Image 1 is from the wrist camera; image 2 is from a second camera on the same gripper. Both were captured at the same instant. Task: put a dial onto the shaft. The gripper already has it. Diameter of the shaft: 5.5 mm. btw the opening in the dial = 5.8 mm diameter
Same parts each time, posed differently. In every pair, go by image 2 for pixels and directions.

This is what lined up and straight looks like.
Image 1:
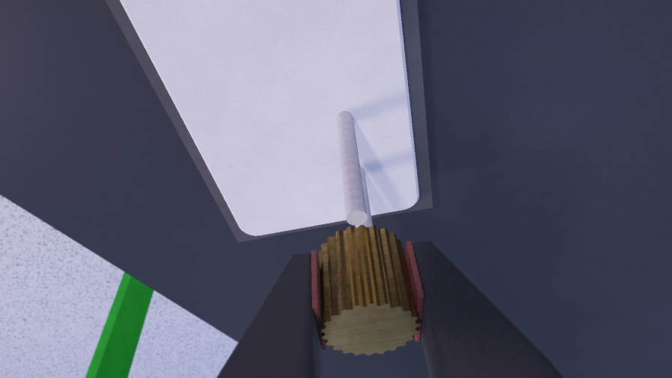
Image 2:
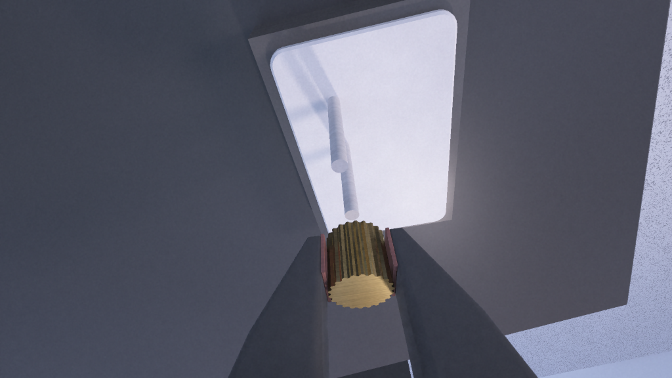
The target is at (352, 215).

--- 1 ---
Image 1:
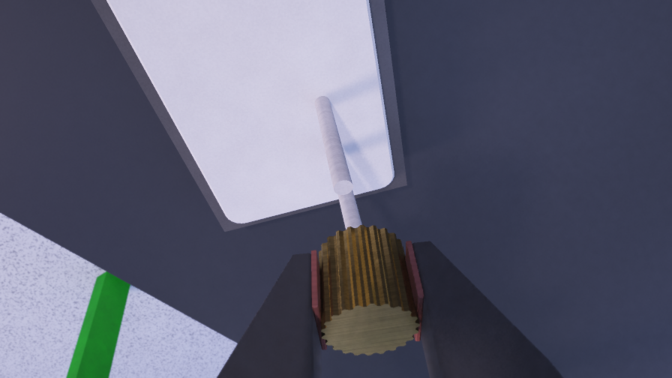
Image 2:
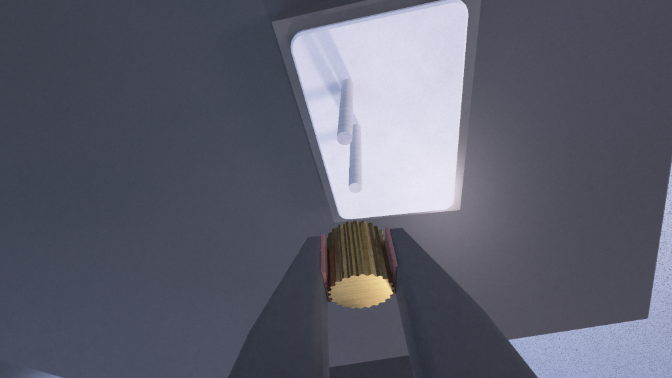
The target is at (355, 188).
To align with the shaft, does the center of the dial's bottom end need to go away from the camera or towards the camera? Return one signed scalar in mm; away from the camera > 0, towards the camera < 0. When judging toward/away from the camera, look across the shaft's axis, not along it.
-1.5
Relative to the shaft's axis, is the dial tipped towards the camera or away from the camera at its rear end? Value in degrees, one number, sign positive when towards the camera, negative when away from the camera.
0
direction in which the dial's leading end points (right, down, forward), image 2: [-0.05, -0.68, 0.74]

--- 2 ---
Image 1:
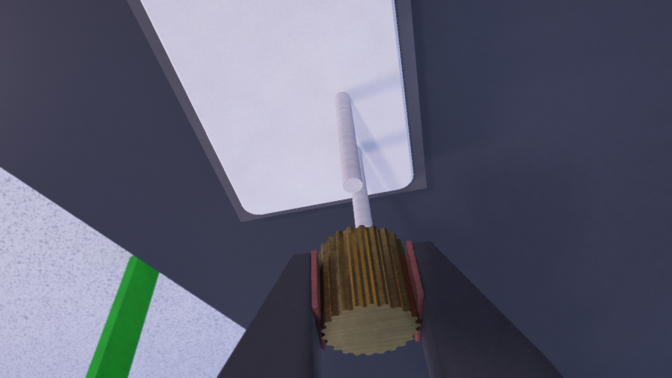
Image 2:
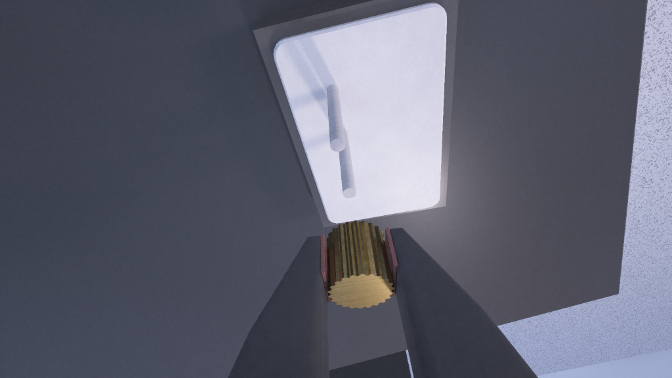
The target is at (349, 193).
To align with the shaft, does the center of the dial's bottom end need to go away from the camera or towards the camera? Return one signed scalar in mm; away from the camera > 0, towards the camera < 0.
0.1
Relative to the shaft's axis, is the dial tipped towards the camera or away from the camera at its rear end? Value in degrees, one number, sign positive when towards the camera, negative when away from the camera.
0
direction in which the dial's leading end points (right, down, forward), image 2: [-0.05, -0.67, 0.74]

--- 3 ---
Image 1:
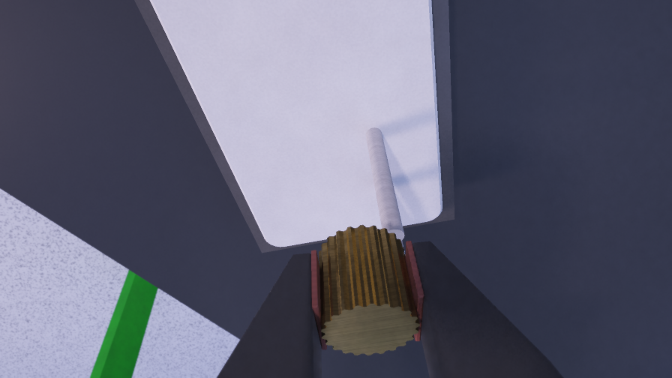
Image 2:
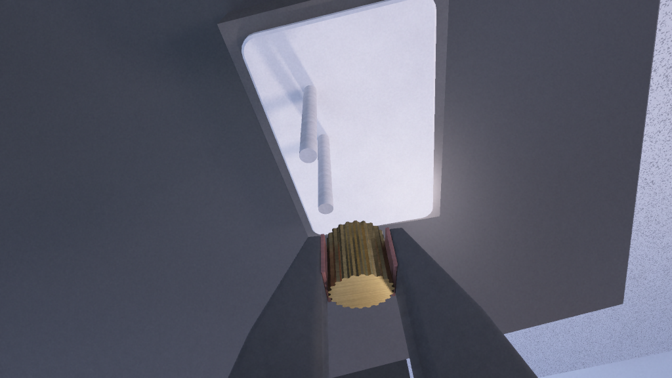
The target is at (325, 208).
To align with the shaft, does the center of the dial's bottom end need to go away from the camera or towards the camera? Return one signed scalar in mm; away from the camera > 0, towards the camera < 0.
-6.2
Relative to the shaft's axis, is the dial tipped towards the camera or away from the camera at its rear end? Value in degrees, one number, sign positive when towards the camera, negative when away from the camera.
0
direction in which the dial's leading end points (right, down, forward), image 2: [-0.05, -0.68, 0.74]

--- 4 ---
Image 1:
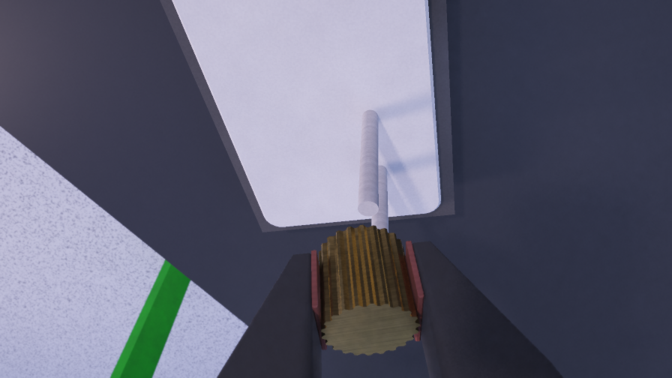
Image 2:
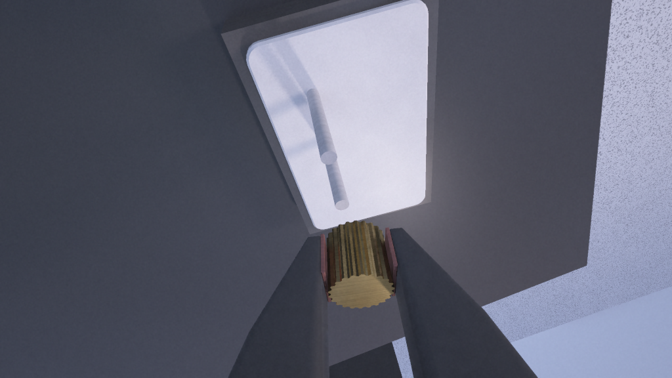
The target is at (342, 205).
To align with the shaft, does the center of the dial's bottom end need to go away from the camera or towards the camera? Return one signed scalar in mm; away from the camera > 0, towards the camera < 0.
-1.0
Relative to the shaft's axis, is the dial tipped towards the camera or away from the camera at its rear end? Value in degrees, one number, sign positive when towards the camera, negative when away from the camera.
3
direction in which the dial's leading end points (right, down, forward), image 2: [-0.05, -0.68, 0.74]

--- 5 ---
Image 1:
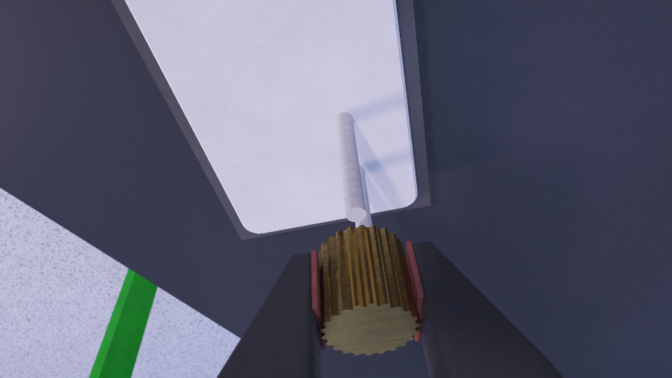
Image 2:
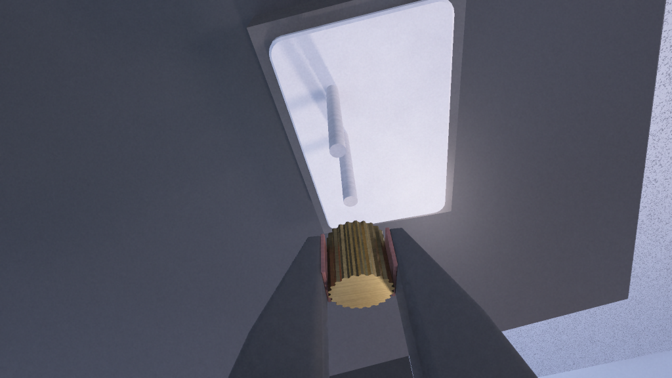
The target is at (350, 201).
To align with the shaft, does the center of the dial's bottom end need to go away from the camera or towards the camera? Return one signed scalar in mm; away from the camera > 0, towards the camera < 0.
-3.1
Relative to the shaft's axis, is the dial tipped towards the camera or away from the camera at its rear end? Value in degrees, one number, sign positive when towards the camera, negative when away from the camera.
0
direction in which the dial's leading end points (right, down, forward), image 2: [-0.05, -0.68, 0.74]
